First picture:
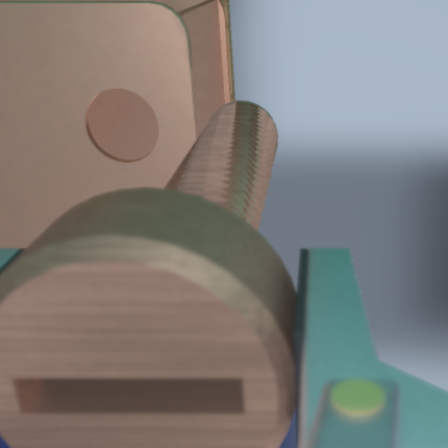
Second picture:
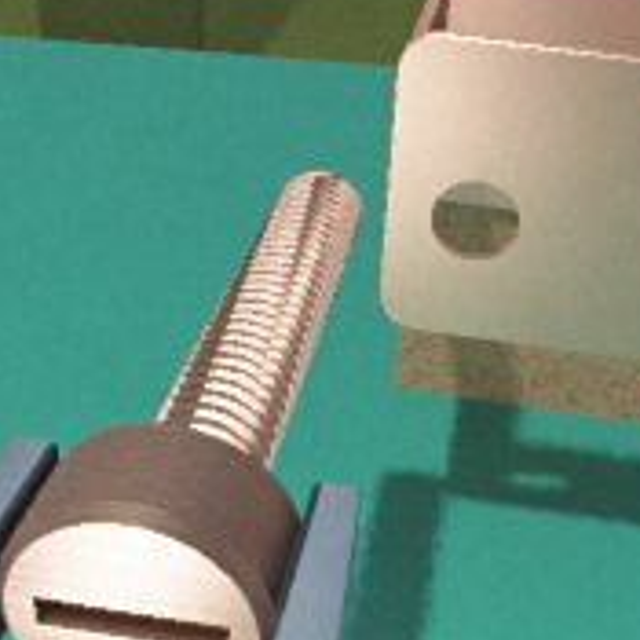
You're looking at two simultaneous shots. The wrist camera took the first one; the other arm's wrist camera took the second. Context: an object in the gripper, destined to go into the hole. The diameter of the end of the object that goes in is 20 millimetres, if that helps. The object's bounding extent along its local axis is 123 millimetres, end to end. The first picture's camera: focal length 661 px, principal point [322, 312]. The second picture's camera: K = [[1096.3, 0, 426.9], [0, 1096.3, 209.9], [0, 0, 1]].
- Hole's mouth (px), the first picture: [122, 126]
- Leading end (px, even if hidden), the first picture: [243, 135]
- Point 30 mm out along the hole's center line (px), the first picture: [89, 154]
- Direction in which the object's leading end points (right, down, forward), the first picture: [0.00, -0.48, 0.88]
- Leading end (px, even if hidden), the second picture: [321, 207]
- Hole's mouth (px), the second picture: [475, 221]
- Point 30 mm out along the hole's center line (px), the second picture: [464, 286]
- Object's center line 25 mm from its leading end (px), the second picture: [297, 259]
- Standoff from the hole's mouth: 5.7 mm
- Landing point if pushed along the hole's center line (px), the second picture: [326, 196]
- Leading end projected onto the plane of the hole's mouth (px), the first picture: [245, 131]
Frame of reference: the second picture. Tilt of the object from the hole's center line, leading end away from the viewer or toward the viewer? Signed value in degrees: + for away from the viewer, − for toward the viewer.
0
